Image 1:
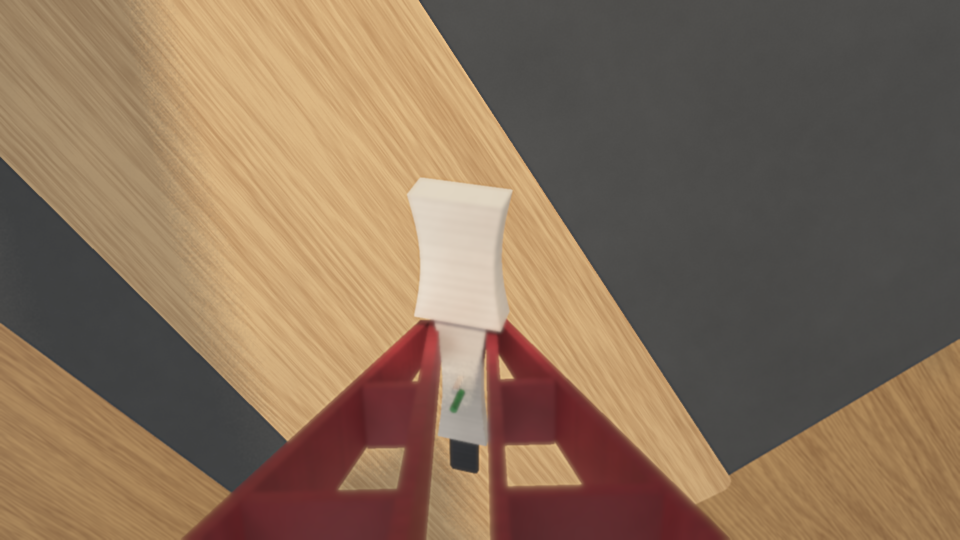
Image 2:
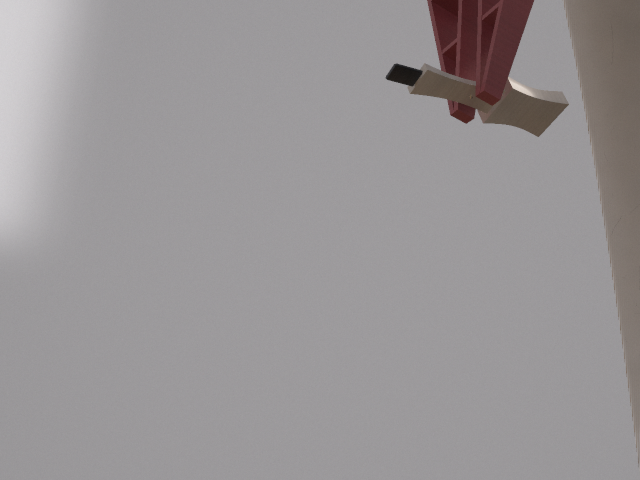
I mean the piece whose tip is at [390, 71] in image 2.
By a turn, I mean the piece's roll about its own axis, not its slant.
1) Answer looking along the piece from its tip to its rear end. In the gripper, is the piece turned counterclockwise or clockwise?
counterclockwise

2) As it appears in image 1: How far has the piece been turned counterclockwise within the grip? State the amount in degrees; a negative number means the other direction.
-16.7

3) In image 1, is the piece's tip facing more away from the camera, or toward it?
away

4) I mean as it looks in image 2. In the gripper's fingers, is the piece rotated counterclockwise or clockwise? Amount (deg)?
16.7 deg counterclockwise
